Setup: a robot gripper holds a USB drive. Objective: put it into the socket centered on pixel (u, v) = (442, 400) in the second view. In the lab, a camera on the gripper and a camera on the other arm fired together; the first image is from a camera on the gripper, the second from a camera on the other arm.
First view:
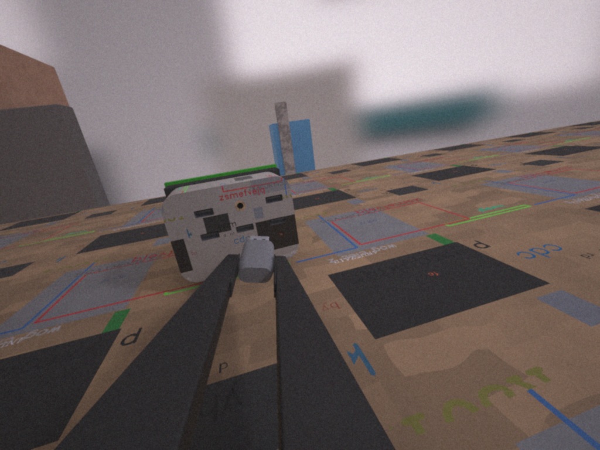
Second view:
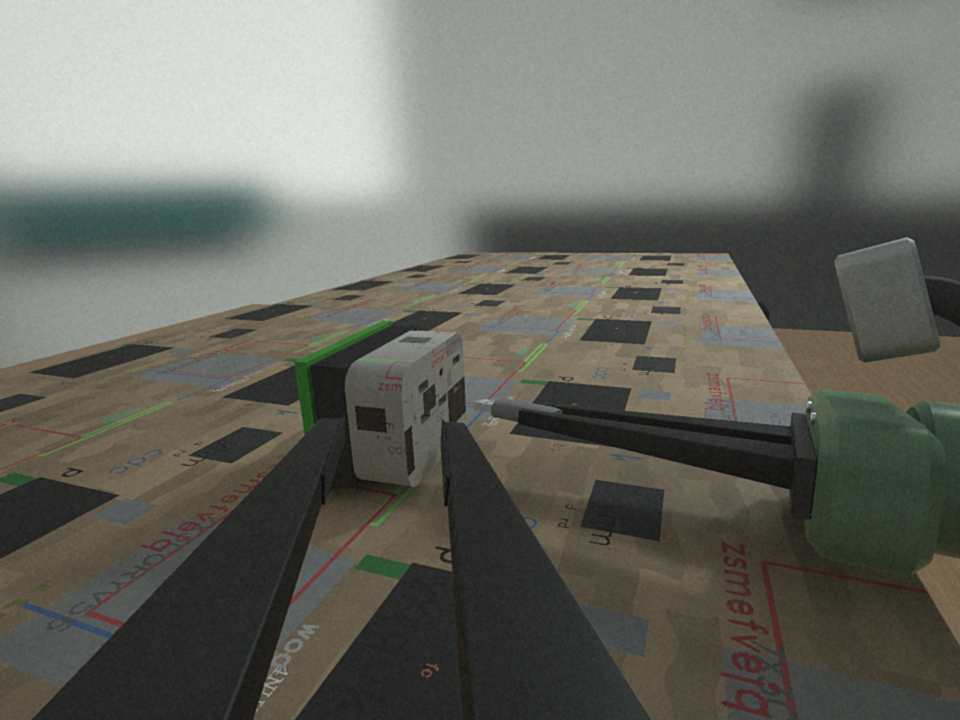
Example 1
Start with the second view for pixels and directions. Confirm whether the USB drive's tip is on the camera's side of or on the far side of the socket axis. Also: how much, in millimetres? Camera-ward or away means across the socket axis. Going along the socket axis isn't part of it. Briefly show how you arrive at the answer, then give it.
The second view: leading end at [479, 404], socket at [442, 400]
The first view: leading end at [259, 239], socket at [245, 228]
Let g be the gap along the axis, d the offset away from the second view's camera, and s the offset downward in the second view
s ≈ 0.4 mm
In the second view it looks 20.8 mm out along the axis: 0.93 g + 0.36 d = 20.8
In the first view it looks 6.3 mm across the axis (right is positive): 0.86 d - 0.51 s = 6.3
Solving: g = 19.4 mm, d = 7.6 mm
Answer: Far side, 7.6 mm

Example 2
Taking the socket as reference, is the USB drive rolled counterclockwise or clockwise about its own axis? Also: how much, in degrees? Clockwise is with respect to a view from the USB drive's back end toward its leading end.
Clockwise, 12°

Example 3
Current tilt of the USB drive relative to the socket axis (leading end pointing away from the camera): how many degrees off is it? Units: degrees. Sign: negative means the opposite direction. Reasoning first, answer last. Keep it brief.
If it were straight, the USB drive would be seen about 73° from end-on
It's seen about 62° from end-on
Its back end leans 73 - 62 = 11° towards the camera, so its leading end points away from the camera
Answer: 11

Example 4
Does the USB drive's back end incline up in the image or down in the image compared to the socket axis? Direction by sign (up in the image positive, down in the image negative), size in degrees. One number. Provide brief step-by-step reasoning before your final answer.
Leading end at [479, 404]
20 mm back along its center line: [511, 410]
If it were straight, that would be at [513, 407]
The difference has a component of 3.1 px down in the image
At about 1.83 px/mm, that's 3.1 / 1.83 = 1.7 mm
Its back end leans asin(1.7 / 20) = 5° that way, so its leading end points up in the image
Answer: -5
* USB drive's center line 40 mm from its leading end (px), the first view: [255, 268]
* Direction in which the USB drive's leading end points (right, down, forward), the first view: [-0.09, -0.33, 0.94]
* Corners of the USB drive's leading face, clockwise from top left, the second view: [474, 401], [484, 398], [484, 406], [473, 409]
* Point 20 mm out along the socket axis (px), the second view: [476, 403]
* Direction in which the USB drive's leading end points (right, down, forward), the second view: [-0.87, -0.12, 0.48]
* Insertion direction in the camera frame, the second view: [-0.95, -0.06, 0.30]
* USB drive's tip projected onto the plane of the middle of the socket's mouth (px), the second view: [447, 401]
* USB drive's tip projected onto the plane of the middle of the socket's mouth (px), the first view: [255, 230]

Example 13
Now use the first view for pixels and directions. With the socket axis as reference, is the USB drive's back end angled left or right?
Left

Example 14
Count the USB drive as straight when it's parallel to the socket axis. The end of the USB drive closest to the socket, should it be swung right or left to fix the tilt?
It should be swung left.
